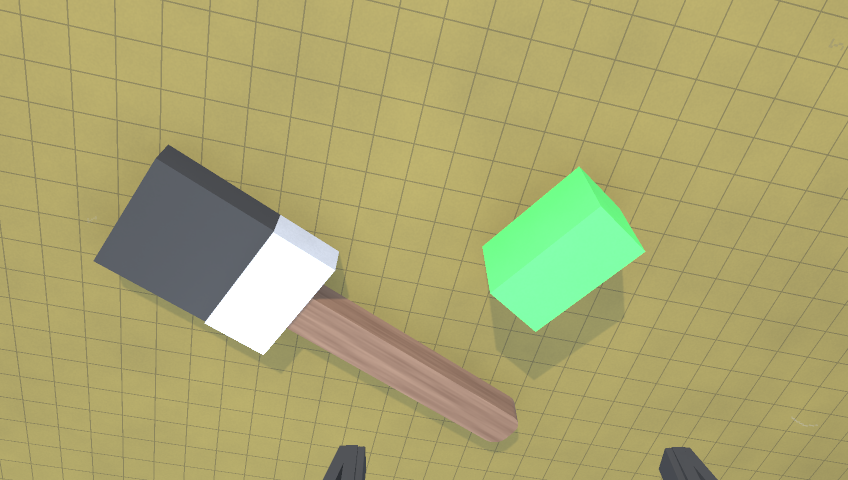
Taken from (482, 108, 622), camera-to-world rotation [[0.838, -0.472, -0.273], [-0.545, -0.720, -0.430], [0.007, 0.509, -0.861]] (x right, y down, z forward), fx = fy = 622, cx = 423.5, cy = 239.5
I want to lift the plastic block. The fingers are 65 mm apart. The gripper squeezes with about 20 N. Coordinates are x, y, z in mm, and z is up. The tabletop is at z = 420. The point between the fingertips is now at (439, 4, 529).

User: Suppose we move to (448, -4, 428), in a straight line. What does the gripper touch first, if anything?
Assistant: The plastic block

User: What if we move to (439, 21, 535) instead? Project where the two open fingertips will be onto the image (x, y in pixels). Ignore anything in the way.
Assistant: (314, 434) and (640, 436)

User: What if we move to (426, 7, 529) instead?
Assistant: (311, 472) and (601, 473)

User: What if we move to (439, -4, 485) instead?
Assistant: (395, 349) and (621, 351)

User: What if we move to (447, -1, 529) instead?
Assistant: (409, 458) and (703, 459)
